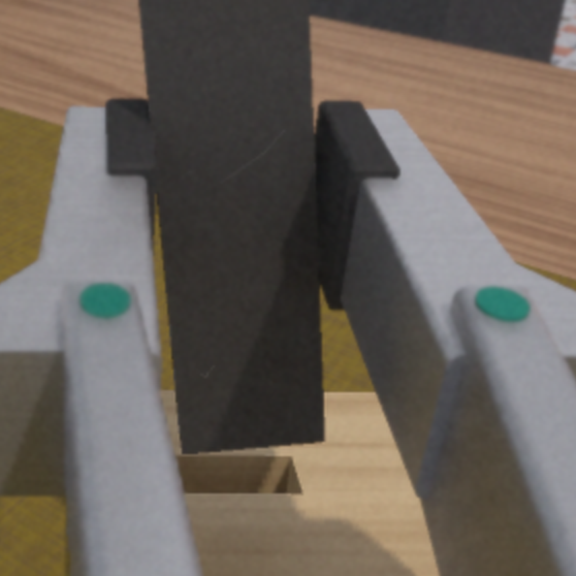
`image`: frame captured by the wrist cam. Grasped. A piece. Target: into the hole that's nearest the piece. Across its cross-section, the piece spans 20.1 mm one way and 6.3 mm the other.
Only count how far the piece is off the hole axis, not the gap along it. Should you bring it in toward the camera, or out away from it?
Out away from it
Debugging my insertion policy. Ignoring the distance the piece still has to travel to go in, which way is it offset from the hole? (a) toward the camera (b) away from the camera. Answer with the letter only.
a
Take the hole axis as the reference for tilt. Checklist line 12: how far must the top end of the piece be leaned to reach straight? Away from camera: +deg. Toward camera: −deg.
-4°
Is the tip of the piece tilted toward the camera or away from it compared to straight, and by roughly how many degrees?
Toward the camera, 4°
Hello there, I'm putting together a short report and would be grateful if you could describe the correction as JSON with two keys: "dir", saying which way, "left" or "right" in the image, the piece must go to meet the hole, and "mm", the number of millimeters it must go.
{"dir": "left", "mm": 3.0}
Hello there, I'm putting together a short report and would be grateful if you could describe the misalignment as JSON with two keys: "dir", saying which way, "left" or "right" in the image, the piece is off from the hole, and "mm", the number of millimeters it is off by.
{"dir": "right", "mm": 3.0}
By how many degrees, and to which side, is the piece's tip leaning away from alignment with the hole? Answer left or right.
9 degrees, right
